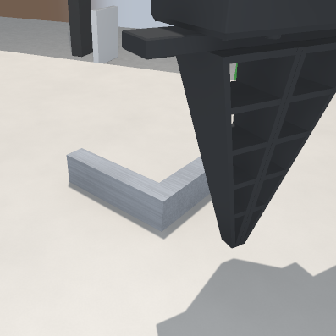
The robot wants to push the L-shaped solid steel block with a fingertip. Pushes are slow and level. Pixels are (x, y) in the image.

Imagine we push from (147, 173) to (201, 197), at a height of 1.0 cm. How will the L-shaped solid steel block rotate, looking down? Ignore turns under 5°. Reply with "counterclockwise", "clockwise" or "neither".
clockwise
